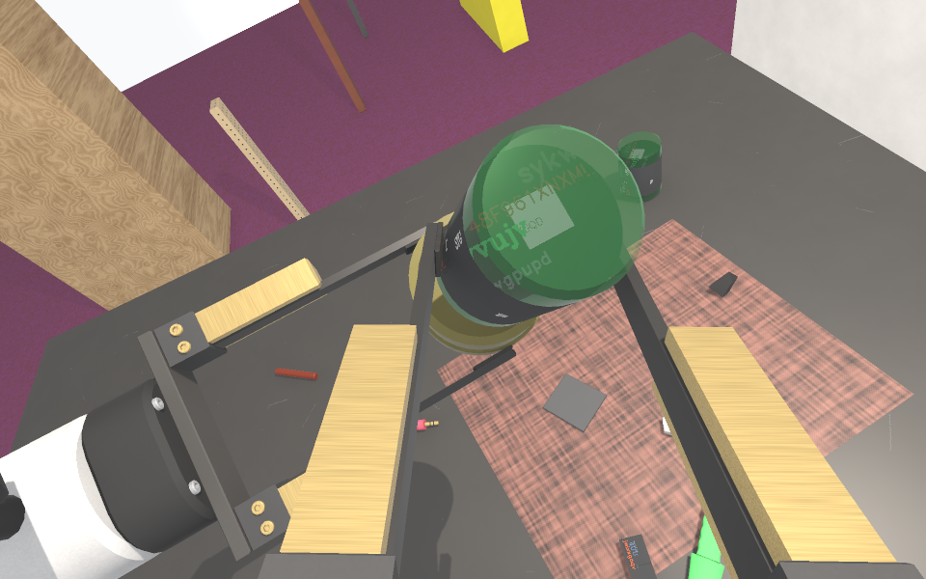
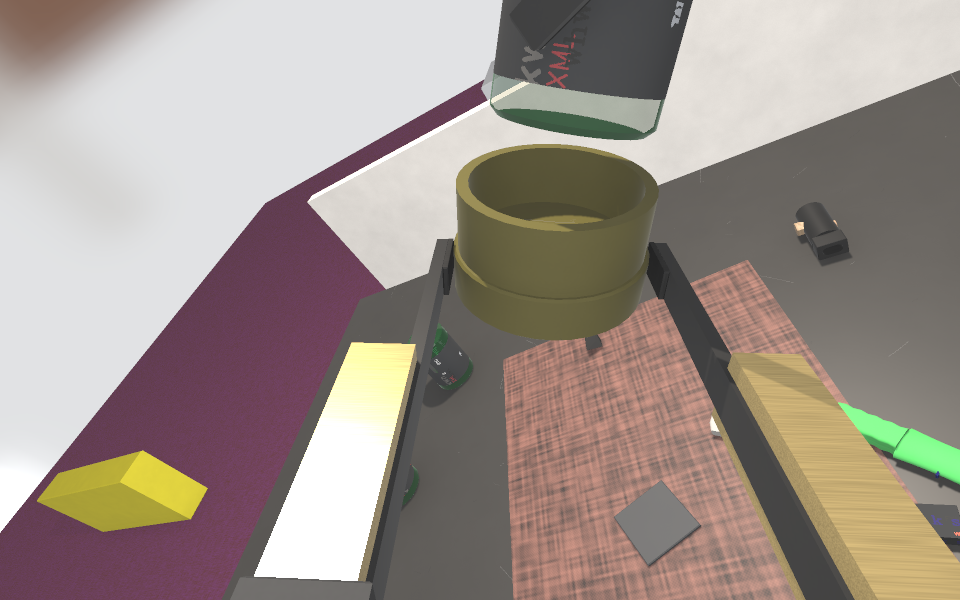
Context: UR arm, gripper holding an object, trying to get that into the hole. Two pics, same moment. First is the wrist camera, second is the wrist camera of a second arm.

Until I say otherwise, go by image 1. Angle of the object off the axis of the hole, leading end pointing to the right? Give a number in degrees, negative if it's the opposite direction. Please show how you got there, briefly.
Leading end at (494, 266)
50 mm back along its center line: (542, 225)
If it were straight, that would be at (502, 221)
The difference has a component of 40.2 px to the right
At about 3.7 px/mm, that's 40.2 / 3.7 = 10.9 mm
Its rear end leans asin(10.9 / 50) = 13° that way, so its leading end points to the left
Answer: -13
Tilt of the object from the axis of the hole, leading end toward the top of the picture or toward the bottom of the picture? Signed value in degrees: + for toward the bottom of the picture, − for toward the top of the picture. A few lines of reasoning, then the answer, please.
Leading end at (494, 266)
50 mm back along its center line: (542, 225)
If it were straight, that would be at (502, 221)
The difference has a component of 3.4 px toward the bottom of the picture
At about 3.52 px/mm, that's 3.4 / 3.52 = 1.0 mm
Its rear end leans asin(1.0 / 50) = 1° that way, so its leading end points toward the top of the picture
Answer: -1
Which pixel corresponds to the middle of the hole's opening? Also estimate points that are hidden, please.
(479, 274)
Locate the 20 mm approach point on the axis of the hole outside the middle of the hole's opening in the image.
(480, 261)
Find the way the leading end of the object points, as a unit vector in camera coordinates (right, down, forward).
[-0.20, 0.17, 0.96]
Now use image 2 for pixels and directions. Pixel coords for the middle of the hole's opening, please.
(555, 180)
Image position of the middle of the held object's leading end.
(570, 122)
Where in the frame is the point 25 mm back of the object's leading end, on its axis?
(591, 19)
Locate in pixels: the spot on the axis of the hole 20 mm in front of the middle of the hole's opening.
(561, 109)
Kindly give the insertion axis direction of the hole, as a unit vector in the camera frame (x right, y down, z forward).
[0.01, 0.79, 0.61]
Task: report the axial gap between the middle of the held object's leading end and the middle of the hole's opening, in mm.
15.1 mm
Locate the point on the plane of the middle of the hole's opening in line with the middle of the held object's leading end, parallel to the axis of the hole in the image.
(565, 174)
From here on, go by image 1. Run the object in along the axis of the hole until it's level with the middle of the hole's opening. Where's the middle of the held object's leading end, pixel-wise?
(492, 275)
